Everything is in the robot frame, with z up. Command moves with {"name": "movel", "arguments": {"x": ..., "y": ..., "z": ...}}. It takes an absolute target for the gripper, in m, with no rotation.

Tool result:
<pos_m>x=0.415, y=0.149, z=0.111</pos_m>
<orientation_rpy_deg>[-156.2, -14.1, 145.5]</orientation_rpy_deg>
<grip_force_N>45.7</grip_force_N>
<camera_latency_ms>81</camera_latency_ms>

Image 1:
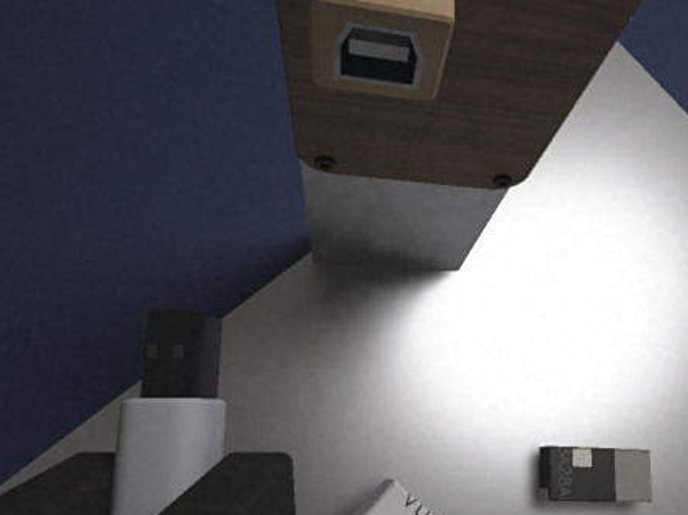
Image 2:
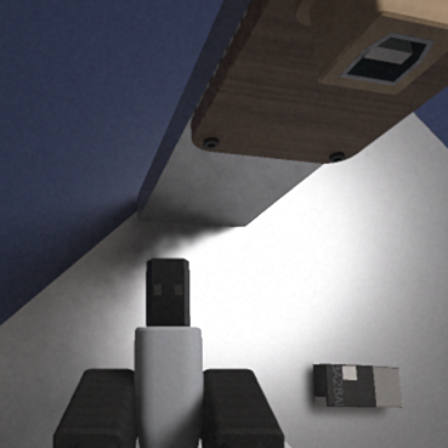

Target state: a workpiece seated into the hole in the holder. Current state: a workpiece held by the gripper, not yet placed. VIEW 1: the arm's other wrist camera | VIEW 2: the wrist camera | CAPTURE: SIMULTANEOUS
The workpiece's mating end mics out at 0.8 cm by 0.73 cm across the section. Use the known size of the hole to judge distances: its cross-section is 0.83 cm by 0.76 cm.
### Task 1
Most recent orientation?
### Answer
[-156.2, -14.1, 145.5]
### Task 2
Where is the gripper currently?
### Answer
x=0.415, y=0.149, z=0.111
